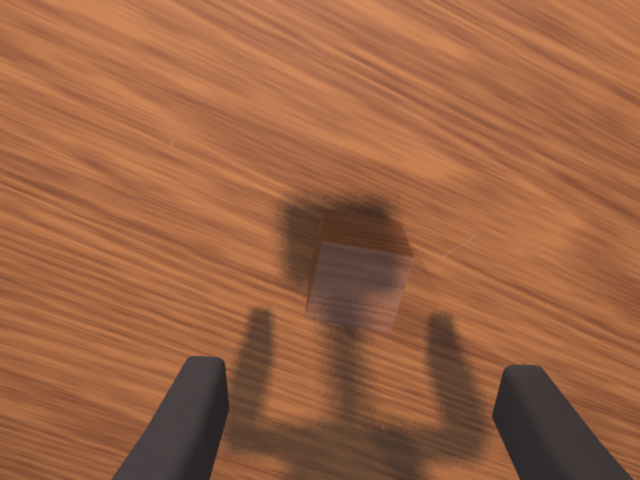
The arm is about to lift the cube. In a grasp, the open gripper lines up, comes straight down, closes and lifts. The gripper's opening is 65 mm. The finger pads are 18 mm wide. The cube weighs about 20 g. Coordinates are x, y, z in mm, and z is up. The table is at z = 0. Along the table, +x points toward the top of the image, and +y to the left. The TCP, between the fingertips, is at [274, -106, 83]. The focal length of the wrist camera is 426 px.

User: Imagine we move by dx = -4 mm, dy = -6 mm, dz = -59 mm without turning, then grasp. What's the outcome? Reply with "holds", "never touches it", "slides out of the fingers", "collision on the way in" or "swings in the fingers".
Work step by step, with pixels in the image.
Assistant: Open fingertips: [278, 280] and [454, 284]
Their height above the table: 25 mm
Way in: clear.
The fingers overlap it by 7 mm from their tips.
Width at the pads: 33 mm
Once gripped, the pads press on it about 5° from head-on.
Weight: about 20 g
Center of mass: [355, 267], 1 mm horizontally from the middle of where it's gripped
The pads can hold that.
Answer: holds

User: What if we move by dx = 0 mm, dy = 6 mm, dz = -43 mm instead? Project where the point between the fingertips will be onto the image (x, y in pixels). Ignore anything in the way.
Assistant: [333, 296]

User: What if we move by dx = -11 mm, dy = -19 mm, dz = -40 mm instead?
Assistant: [409, 327]

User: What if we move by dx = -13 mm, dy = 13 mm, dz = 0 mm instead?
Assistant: [307, 427]

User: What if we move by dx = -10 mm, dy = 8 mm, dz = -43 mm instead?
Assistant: [328, 318]

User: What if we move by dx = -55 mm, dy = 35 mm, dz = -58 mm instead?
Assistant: [262, 386]

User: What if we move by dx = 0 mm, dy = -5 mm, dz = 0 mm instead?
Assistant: [381, 390]

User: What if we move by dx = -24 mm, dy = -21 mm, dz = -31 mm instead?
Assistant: [417, 379]

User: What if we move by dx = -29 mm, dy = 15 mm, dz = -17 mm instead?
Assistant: [306, 422]
